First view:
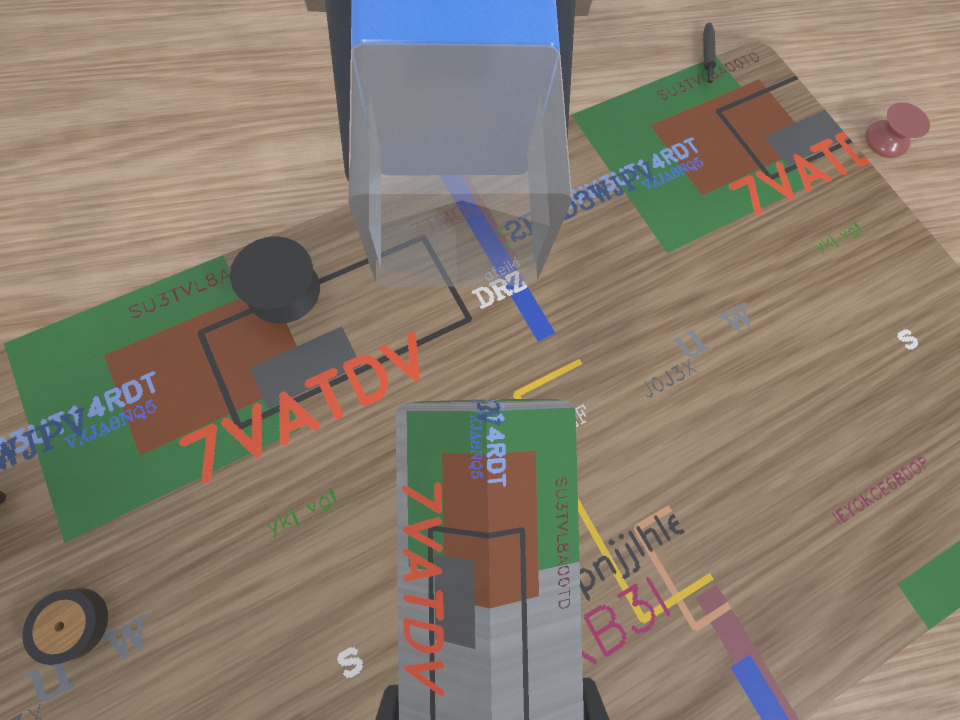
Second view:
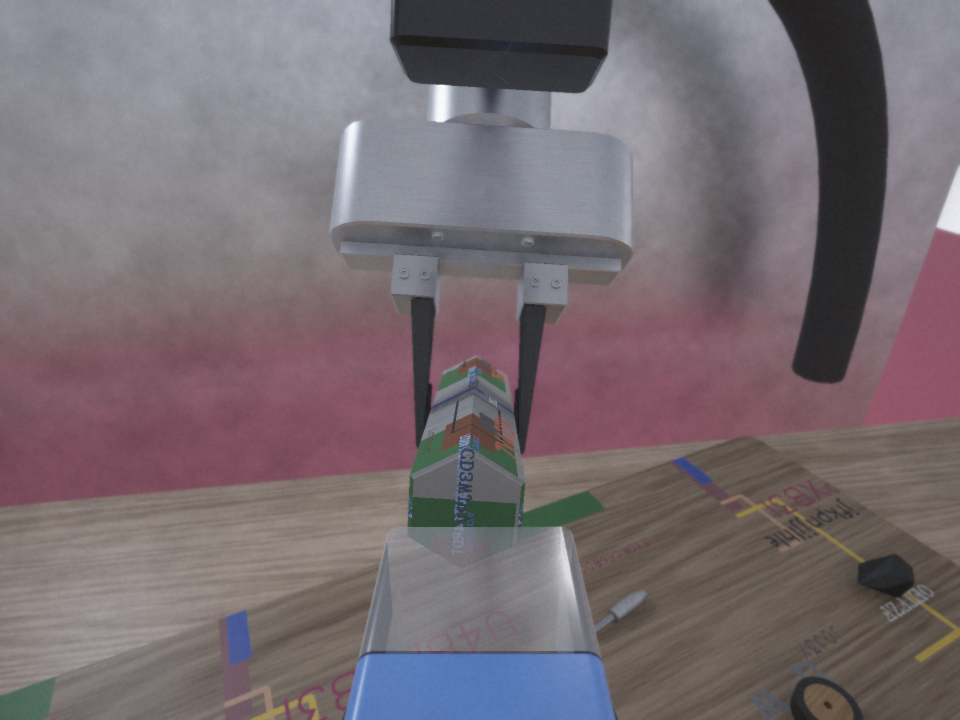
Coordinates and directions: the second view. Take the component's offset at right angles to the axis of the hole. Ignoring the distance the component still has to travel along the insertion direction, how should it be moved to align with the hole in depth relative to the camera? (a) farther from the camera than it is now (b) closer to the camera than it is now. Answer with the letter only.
a
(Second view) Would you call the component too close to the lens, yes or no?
Yes
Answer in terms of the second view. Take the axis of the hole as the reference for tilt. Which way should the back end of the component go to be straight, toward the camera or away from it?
Toward the camera, by 10°.
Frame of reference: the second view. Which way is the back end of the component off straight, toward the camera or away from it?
Away from the camera, by 10°.
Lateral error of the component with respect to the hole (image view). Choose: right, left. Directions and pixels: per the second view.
Left
